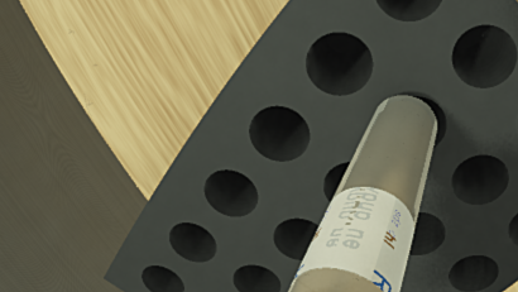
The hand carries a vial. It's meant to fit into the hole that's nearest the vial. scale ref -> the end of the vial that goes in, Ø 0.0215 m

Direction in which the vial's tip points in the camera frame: [0.22, -0.55, 0.81]
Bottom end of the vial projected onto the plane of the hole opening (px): [404, 116]

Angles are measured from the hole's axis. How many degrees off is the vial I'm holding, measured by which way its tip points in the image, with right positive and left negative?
12°
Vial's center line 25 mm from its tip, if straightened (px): [409, 160]
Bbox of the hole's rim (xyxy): [383, 96, 446, 153]
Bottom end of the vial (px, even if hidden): [405, 123]
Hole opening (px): [415, 125]

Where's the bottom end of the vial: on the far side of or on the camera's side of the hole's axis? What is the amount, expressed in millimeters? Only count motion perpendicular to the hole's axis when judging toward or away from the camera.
4.0 mm to the camera's side
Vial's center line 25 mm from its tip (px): [391, 162]
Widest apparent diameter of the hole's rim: 64 px
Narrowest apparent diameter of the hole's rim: 57 px
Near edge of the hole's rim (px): [411, 96]
